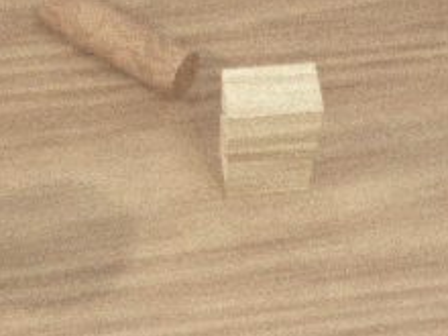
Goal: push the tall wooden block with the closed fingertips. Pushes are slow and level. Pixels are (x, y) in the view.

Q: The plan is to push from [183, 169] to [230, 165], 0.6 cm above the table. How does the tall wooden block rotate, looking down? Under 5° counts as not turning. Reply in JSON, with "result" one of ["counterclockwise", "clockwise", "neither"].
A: {"result": "neither"}
